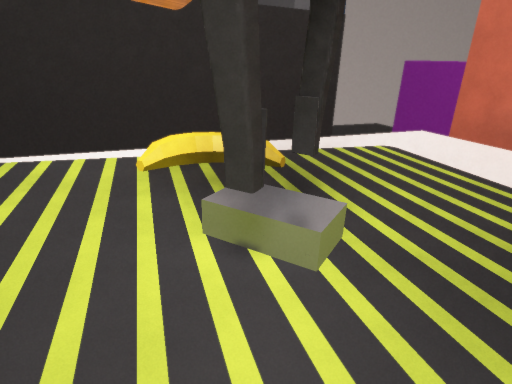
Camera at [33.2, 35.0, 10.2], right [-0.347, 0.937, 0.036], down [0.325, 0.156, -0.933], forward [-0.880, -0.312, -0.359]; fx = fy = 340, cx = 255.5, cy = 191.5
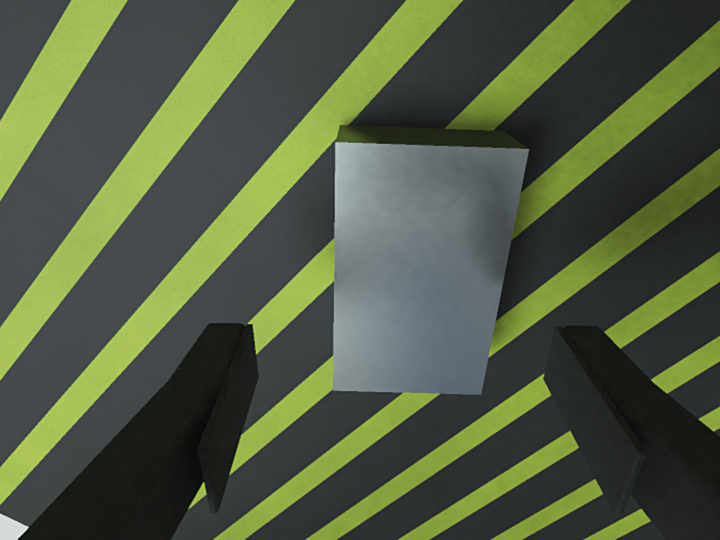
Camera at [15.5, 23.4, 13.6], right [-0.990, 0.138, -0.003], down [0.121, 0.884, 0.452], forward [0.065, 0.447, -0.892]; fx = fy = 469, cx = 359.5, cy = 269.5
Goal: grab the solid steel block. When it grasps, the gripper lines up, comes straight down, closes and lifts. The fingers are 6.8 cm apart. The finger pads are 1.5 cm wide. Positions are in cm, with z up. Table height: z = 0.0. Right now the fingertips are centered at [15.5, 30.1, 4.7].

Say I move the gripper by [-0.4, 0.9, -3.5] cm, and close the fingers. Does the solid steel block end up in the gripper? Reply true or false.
true

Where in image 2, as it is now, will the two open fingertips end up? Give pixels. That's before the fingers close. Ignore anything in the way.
[299, 304] and [520, 305]

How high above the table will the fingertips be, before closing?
1.2 cm

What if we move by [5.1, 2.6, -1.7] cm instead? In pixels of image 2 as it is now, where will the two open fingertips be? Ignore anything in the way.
[121, 405] and [350, 407]

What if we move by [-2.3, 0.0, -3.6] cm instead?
[355, 269] and [584, 271]

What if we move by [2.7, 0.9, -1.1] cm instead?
[172, 363] and [428, 365]
